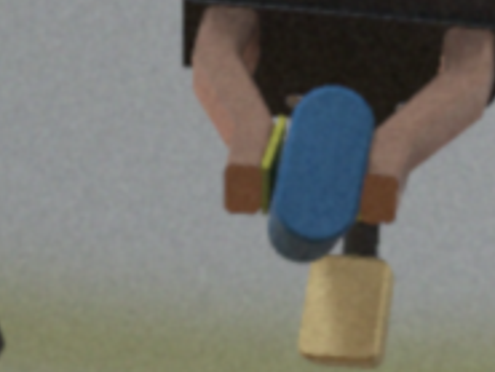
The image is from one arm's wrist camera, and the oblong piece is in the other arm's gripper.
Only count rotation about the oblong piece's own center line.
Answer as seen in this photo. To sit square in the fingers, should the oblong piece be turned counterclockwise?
Yes
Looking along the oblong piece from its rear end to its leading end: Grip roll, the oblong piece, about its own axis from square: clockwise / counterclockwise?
Counterclockwise
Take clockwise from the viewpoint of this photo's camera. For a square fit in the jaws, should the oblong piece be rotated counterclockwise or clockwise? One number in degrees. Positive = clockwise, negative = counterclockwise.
-5
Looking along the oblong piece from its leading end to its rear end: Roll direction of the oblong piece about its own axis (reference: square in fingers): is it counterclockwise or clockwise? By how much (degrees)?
Clockwise, 5 deg
